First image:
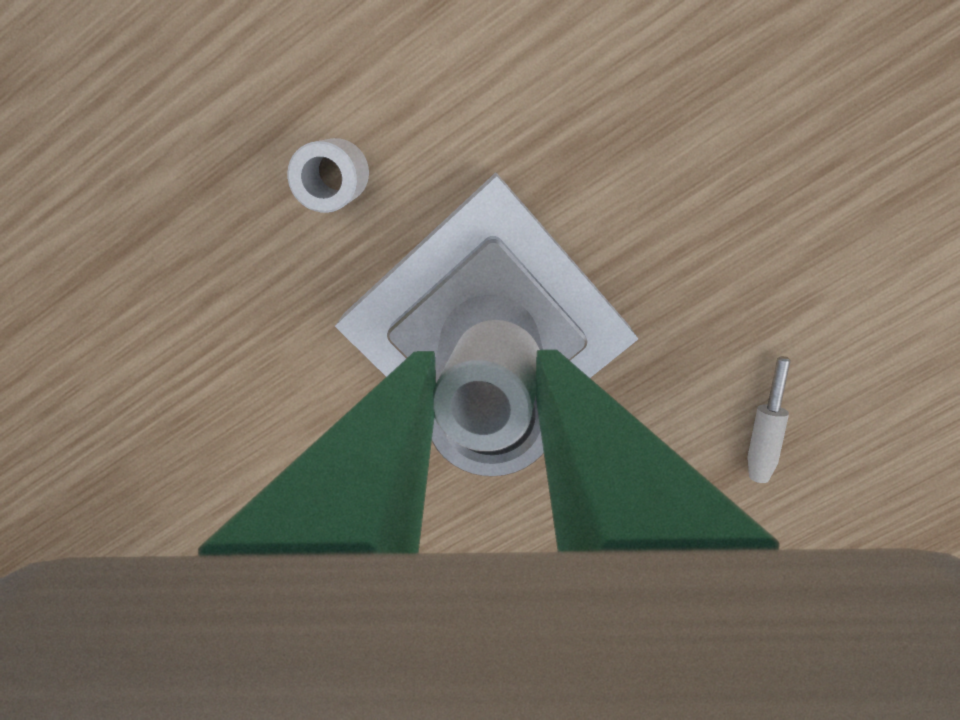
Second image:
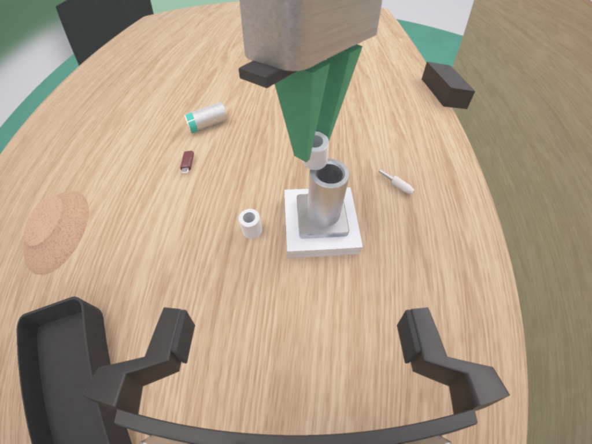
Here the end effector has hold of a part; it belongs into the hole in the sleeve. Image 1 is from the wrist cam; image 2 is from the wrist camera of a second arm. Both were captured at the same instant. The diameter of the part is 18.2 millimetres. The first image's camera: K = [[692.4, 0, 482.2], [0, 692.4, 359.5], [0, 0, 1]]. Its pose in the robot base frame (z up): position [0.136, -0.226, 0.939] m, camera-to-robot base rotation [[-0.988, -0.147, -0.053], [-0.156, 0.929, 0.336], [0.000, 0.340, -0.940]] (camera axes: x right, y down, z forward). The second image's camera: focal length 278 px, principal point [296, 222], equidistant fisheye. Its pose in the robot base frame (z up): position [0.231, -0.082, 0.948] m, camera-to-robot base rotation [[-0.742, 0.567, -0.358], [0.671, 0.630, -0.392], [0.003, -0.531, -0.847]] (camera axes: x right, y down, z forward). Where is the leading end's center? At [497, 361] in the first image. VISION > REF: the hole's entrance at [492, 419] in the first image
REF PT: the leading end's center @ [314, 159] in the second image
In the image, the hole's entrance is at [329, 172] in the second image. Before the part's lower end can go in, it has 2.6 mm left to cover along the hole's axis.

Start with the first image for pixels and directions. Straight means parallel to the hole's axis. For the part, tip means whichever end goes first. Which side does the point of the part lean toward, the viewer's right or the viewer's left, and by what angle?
The viewer's right, 10°
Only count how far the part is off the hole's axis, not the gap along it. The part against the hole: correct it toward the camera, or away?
away
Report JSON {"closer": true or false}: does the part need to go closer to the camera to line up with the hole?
{"closer": false}
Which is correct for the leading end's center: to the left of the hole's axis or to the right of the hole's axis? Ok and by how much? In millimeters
1.7 mm right
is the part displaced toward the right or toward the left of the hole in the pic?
toward the right
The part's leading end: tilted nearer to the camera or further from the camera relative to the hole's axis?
Nearer
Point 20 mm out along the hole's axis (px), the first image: [493, 463]
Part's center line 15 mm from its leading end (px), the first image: [486, 393]
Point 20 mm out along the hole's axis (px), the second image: [332, 151]
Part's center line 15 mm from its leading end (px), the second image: [314, 146]
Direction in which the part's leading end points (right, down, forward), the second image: [0.05, 0.38, 0.92]
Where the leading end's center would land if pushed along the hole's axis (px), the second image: [314, 162]
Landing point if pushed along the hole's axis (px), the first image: [497, 357]
